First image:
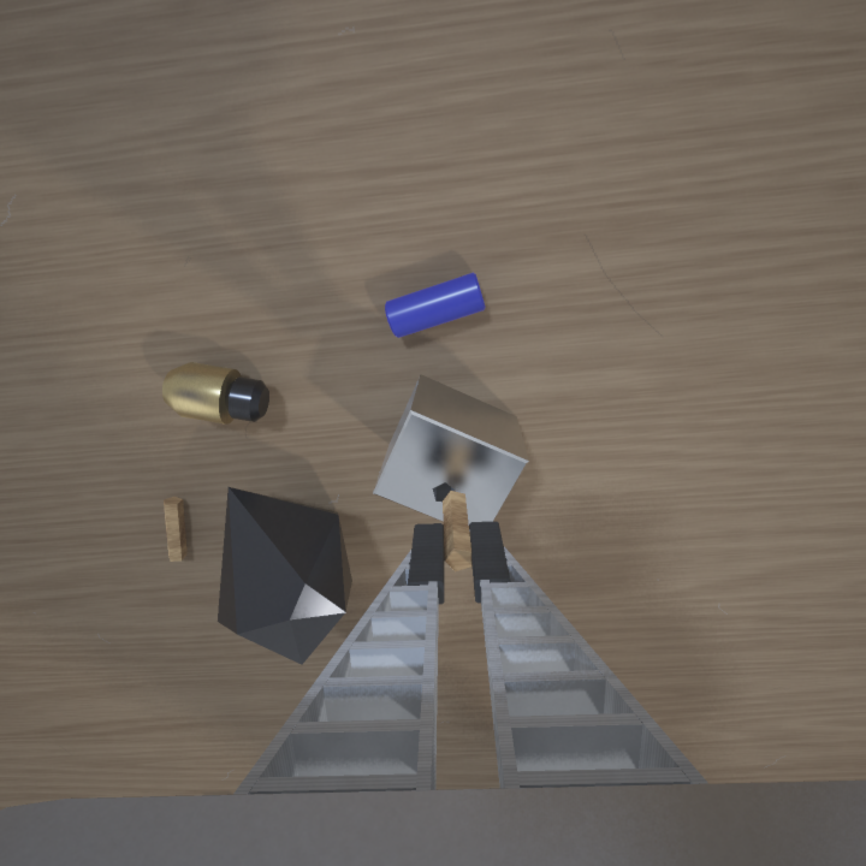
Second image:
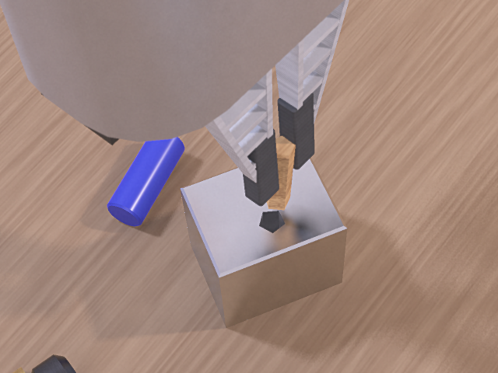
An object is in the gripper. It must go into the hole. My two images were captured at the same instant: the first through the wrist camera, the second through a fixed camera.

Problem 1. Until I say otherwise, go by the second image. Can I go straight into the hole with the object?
Not yet. Tilt the object's rear end 2.9° left, pivoting on its tip. Twist it 26.9° clockwise, as seen from its rear end. Move the object 2.0 mm left and 4.0 mm toward the camera. Then guide it straight in.
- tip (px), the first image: [455, 500]
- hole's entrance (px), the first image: [444, 493]
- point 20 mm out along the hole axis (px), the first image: [441, 523]
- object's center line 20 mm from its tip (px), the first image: [457, 534]
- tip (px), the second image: [277, 200]
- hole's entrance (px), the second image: [271, 221]
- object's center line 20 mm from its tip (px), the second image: [279, 169]
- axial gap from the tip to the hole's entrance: 7.3 mm
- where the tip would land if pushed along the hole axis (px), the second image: [277, 210]
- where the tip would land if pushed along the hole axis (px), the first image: [455, 490]
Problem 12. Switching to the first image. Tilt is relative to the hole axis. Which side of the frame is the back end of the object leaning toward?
Right
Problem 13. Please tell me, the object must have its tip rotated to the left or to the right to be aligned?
To the right.
